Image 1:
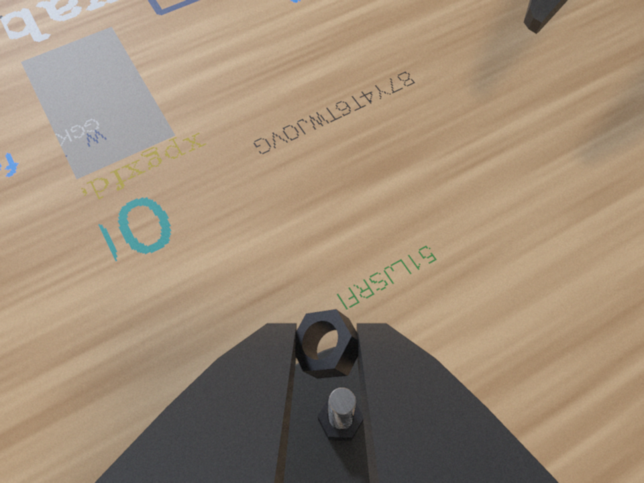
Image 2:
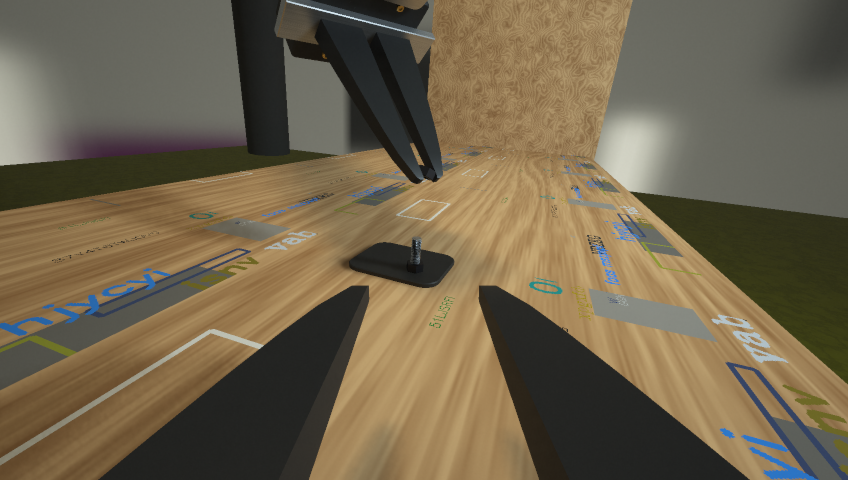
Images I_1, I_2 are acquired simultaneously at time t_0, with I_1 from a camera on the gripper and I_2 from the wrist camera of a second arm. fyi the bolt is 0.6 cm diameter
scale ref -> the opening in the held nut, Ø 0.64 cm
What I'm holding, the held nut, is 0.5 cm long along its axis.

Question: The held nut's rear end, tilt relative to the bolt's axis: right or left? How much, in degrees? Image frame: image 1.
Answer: Left, 27.1 degrees

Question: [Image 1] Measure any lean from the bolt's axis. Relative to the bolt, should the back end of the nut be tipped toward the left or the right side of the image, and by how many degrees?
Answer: Toward the right side, 27.1 degrees

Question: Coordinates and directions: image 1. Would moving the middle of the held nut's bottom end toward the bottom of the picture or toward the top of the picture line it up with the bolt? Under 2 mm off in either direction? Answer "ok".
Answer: ok
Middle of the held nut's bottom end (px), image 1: (334, 348)
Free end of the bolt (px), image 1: (342, 400)
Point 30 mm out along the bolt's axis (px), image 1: (346, 359)
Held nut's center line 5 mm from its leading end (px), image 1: (320, 340)
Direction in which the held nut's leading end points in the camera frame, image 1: [0.46, 0.41, 0.79]
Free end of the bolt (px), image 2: (416, 238)
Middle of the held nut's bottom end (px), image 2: (423, 176)
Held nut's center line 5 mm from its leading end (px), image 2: (427, 168)
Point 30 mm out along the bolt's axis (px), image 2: (420, 188)
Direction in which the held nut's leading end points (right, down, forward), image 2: [-0.41, 0.91, 0.03]
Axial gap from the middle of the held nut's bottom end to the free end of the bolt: 36 mm
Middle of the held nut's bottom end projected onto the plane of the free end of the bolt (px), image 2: (419, 237)
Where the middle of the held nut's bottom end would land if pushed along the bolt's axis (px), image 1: (332, 401)
